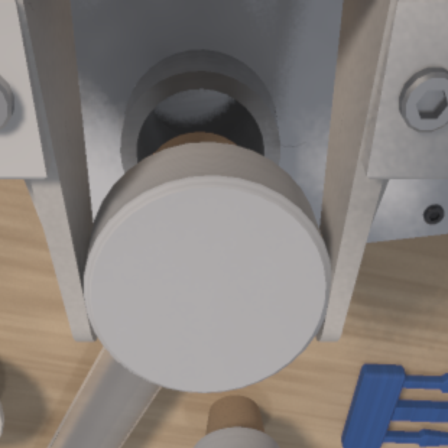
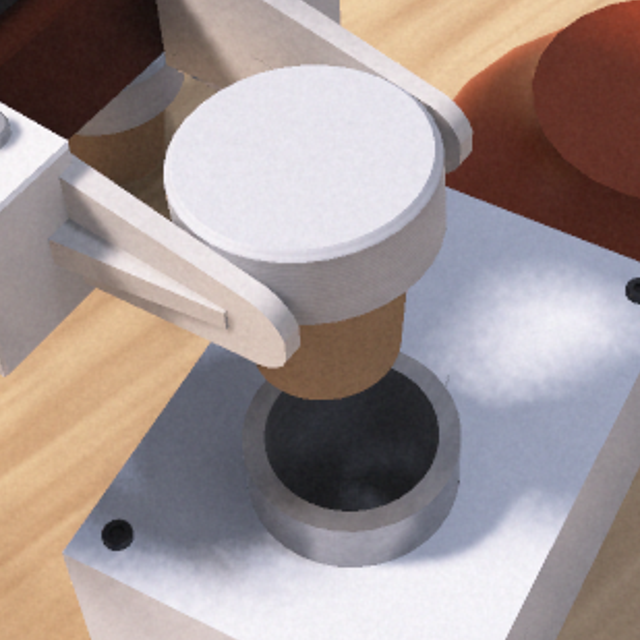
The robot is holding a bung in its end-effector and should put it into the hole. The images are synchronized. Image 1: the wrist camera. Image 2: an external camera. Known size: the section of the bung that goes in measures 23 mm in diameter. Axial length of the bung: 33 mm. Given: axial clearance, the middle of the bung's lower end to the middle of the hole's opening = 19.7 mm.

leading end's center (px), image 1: (199, 192)
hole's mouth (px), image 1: (200, 155)
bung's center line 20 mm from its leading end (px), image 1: (204, 250)
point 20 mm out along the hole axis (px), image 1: (199, 211)
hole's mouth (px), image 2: (351, 433)
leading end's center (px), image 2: (326, 340)
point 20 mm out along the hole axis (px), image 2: (347, 350)
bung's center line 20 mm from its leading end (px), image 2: (313, 233)
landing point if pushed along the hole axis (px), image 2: (332, 422)
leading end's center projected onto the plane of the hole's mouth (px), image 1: (200, 137)

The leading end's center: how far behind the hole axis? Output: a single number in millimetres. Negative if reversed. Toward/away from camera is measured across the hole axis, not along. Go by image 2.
+2

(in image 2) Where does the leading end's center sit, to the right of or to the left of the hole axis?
left

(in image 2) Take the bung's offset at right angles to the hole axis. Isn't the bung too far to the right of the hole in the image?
No

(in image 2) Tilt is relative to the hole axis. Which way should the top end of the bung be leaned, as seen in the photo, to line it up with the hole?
Right

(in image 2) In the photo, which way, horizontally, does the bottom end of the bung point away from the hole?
Right

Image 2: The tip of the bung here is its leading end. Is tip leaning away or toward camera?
toward

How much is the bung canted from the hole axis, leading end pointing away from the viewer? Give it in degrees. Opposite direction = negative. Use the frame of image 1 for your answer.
+5

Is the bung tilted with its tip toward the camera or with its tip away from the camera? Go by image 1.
It's tilted 5° with its tip away from the camera.
